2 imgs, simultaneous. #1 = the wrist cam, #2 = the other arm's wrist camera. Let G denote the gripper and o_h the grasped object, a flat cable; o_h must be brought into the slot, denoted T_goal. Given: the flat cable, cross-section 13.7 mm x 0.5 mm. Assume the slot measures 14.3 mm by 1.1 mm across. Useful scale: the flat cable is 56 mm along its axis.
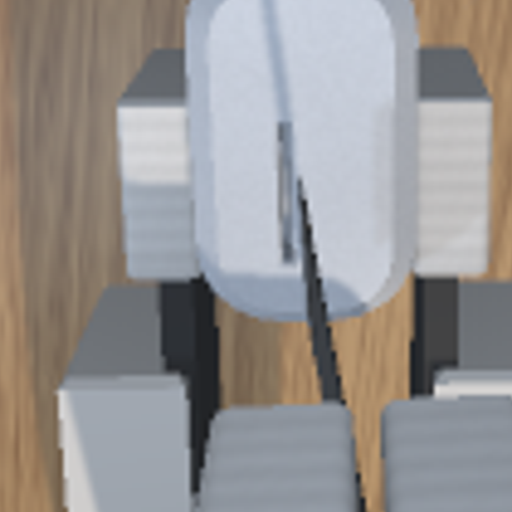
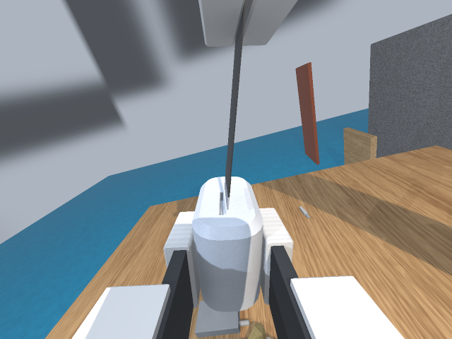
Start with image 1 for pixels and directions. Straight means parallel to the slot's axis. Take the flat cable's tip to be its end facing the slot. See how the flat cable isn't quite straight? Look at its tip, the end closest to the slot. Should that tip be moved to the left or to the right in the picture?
Right

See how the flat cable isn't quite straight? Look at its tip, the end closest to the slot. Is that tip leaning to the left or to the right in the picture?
Left

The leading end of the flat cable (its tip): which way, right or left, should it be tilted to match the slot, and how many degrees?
Right, 6.1°

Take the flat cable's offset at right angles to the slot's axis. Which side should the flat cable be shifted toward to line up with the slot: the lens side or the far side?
the lens side

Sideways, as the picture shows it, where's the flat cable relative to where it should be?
Too far right
